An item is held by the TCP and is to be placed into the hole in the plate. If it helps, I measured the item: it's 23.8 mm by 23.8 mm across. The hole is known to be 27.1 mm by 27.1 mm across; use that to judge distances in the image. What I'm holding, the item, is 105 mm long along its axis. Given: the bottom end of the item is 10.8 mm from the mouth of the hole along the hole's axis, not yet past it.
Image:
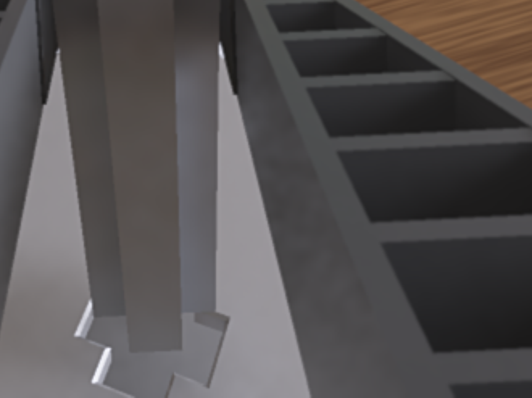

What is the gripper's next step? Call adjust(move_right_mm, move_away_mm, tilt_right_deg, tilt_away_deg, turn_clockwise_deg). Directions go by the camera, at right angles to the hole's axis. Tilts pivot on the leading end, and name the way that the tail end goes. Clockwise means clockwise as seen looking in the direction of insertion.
adjust(-0.3, -1.1, 1, 2, 23)

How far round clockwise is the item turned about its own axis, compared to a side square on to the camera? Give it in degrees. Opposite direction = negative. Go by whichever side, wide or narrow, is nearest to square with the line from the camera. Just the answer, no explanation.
1

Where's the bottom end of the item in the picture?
(153,290)

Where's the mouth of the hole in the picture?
(152,326)

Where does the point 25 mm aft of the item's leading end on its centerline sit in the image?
(149,217)

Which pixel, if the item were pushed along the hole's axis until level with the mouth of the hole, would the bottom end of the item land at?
(154,321)
